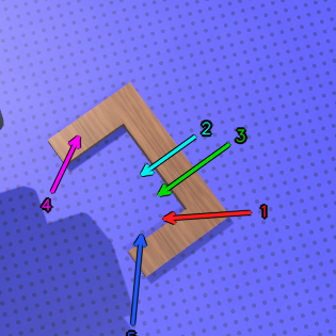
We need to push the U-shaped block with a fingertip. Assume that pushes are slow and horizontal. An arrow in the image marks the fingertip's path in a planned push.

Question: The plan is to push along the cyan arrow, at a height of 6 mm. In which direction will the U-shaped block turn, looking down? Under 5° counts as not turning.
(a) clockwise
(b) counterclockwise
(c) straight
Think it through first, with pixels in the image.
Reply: The push goes from [194, 137] to [142, 174].
In the image, it goes mostly left.
The center of mass is at [147, 171].
The push's line passes through the center of mass.
Pushing left, through the center of mass, slides it with almost no turn.
Answer: c
